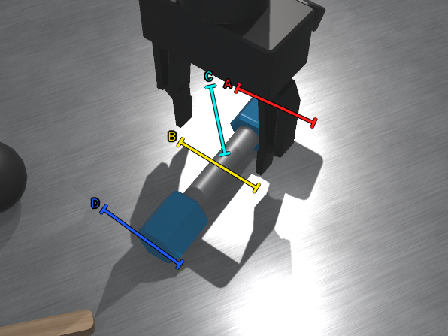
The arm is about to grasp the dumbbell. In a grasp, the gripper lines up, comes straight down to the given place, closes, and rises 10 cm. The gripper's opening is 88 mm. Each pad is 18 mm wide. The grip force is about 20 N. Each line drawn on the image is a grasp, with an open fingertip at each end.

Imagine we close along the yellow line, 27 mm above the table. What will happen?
It slips out of the fingers as they lift.
